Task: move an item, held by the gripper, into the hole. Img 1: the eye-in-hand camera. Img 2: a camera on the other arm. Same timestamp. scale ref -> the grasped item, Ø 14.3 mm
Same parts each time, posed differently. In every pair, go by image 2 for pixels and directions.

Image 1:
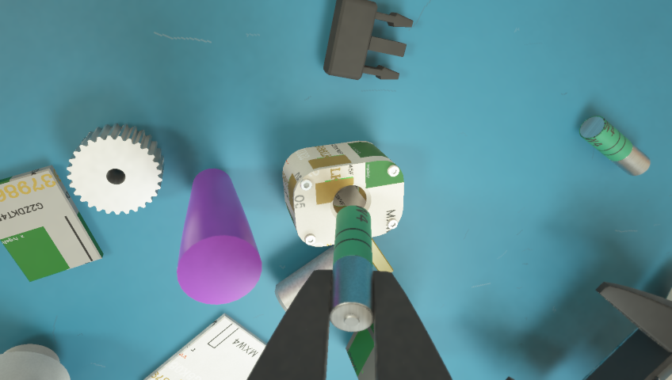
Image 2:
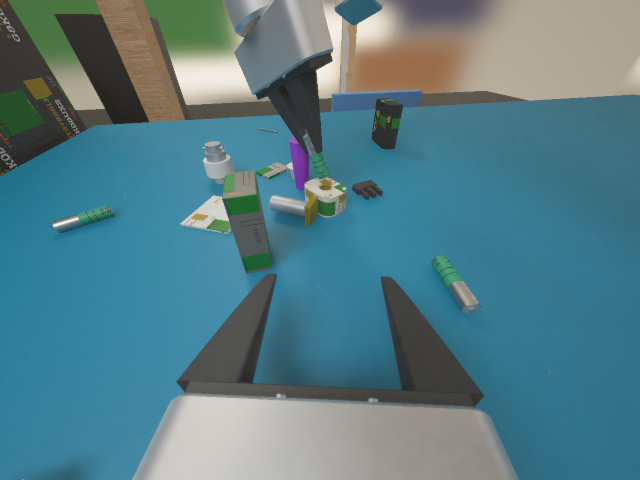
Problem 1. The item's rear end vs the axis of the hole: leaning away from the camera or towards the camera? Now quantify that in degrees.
9° away
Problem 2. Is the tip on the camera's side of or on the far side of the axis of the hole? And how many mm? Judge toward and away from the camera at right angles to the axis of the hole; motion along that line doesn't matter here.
1.6 mm to the far side
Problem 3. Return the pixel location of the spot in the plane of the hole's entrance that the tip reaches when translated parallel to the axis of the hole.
[323, 185]
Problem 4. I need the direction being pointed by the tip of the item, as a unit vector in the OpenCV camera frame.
[0.34, 0.81, 0.48]

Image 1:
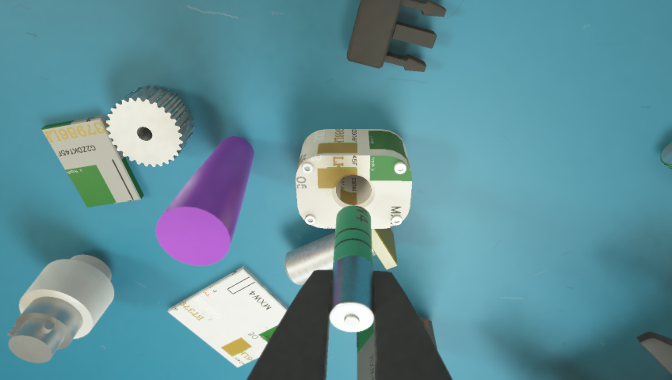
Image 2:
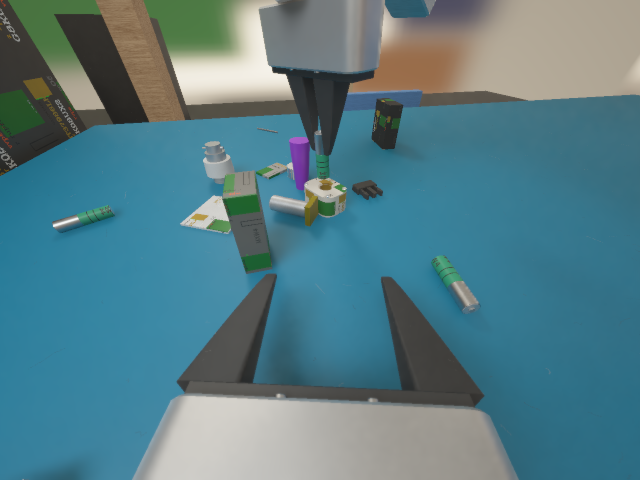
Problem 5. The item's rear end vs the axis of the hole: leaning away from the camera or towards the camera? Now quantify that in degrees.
2° towards
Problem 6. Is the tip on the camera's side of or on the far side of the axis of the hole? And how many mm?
2.5 mm to the camera's side
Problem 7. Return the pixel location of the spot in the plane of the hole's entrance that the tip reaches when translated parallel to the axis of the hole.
[323, 187]
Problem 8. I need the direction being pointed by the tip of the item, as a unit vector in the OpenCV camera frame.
[0.06, 0.75, 0.66]

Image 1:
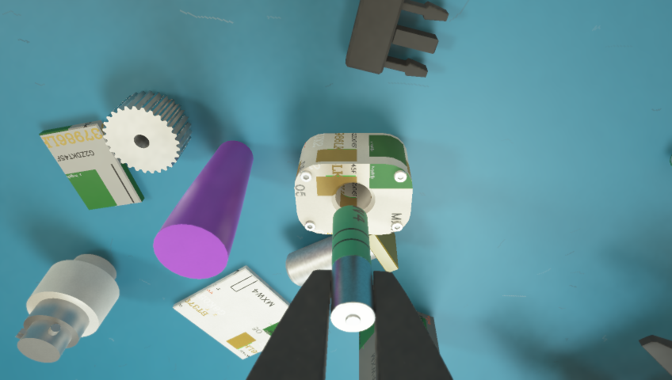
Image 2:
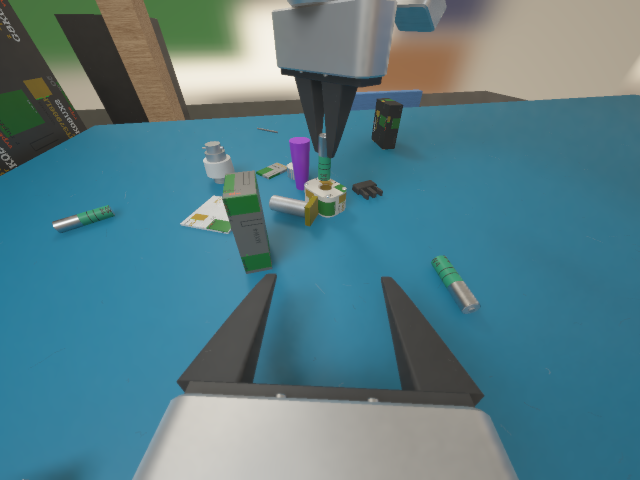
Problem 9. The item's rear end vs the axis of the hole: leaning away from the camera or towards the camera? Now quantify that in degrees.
1° towards
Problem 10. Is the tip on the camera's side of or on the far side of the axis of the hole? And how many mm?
0.3 mm to the camera's side
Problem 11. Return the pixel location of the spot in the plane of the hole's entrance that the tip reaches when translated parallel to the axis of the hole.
[324, 186]
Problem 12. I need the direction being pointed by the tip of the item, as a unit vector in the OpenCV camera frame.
[-0.02, 0.75, 0.66]
